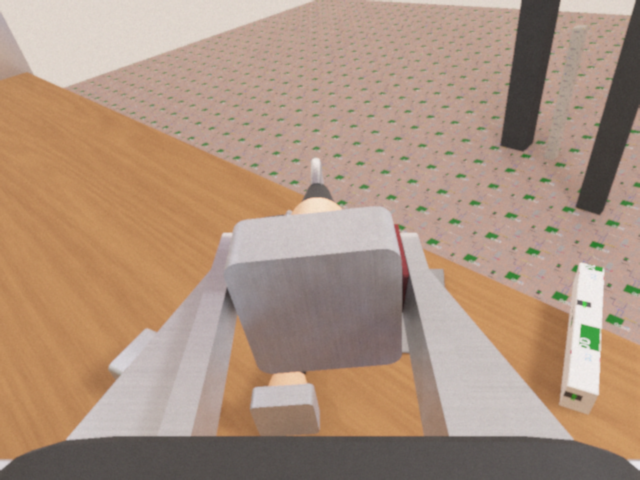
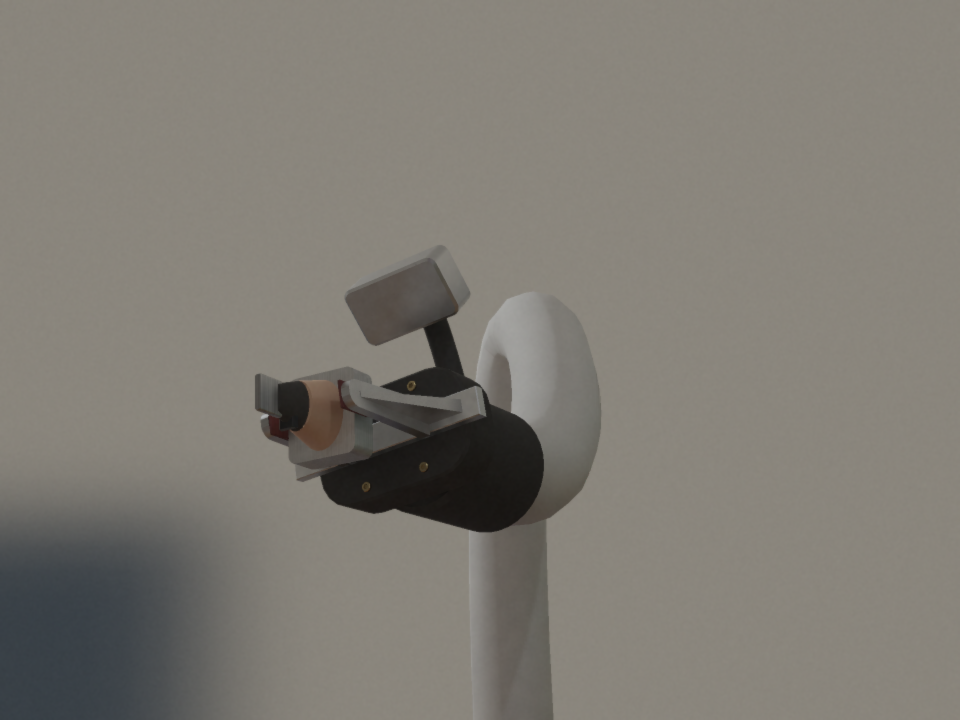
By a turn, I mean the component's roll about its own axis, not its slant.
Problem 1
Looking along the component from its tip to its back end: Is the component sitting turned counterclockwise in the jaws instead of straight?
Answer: no

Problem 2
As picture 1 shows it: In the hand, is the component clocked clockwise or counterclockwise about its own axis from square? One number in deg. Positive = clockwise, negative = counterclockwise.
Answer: -7

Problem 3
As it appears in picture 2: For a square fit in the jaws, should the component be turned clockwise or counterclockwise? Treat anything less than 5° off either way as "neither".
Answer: counterclockwise
